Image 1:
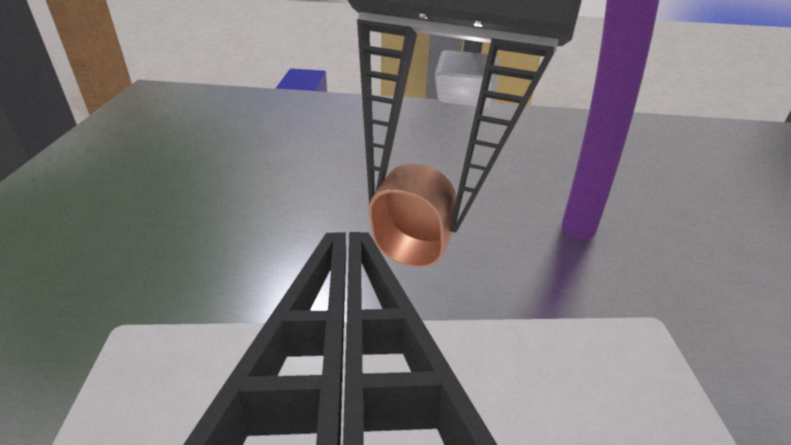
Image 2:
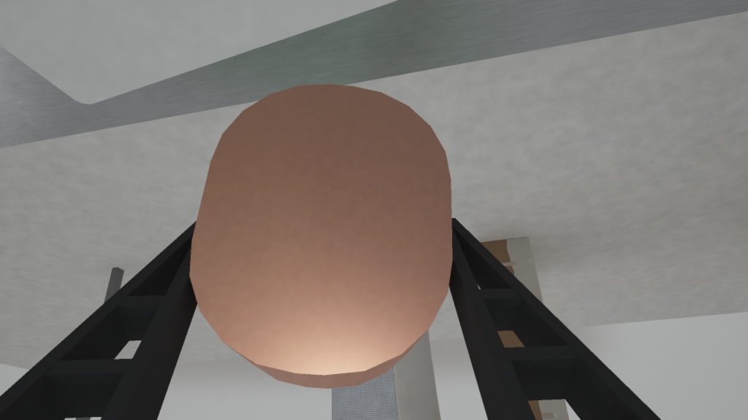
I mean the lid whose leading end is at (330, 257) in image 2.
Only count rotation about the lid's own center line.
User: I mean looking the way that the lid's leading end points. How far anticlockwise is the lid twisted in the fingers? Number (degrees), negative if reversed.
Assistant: -5
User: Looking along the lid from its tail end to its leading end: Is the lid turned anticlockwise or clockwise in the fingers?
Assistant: Clockwise
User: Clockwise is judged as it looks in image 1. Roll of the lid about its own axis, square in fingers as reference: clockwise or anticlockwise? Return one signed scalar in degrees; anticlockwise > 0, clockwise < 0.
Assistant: 5
